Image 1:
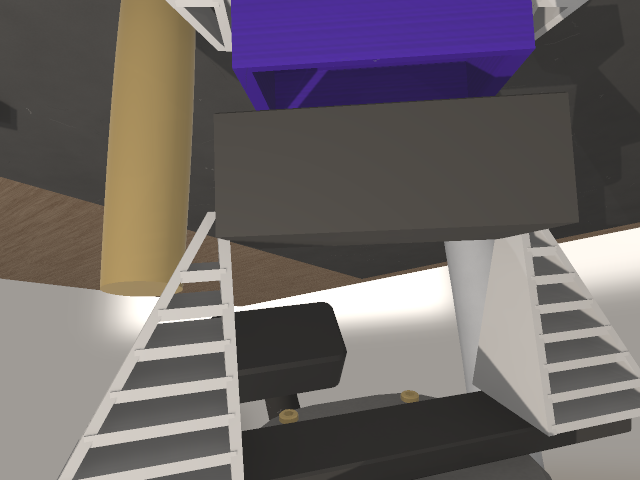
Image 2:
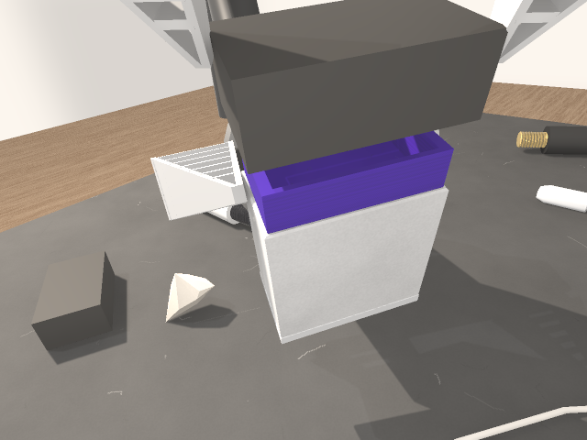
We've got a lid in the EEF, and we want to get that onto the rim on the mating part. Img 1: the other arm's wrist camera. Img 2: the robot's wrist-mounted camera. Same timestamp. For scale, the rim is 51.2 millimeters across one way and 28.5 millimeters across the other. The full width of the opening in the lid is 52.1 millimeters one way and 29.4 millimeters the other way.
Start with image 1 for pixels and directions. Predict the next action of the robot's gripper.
It's lined up and straight, so push it straight on.
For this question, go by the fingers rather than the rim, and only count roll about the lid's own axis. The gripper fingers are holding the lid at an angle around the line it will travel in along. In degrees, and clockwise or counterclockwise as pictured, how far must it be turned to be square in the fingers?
18 degrees, clockwise
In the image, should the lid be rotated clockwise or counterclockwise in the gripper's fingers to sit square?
clockwise
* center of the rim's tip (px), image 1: (374, 94)
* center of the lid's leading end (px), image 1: (378, 136)
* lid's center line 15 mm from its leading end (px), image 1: (381, 209)
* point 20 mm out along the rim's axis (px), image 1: (379, 191)
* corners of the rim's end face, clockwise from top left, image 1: (232, 68), (535, 48), (480, 113), (264, 125)
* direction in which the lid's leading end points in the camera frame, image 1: [-0.04, -1.00, 0.08]
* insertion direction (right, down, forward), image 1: [-0.04, -1.00, 0.08]
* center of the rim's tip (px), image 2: (340, 141)
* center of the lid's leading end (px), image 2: (341, 111)
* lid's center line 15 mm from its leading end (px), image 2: (343, 51)
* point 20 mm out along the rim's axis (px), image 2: (342, 69)
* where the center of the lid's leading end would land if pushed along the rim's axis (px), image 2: (340, 141)
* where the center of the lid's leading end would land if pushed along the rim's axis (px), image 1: (376, 93)
